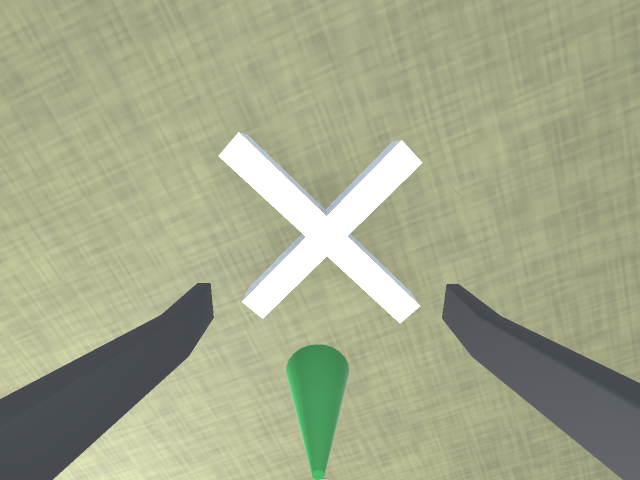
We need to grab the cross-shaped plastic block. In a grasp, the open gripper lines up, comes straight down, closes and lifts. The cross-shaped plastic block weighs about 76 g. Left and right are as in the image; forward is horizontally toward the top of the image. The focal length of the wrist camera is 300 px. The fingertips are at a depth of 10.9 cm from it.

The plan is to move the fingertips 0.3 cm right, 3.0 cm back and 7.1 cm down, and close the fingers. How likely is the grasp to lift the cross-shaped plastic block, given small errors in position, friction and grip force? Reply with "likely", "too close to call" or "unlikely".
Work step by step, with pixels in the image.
Open fingertips: (259, 292) and (395, 292)
Their height above the table: 1.2 cm
Way in: a finger hits the cross-shaped plastic block at (251, 309).
Answer: unlikely

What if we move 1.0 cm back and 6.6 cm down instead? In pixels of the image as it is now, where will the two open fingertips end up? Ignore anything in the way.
(251, 263) and (395, 264)

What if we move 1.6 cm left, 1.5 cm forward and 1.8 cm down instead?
(185, 245) and (391, 247)
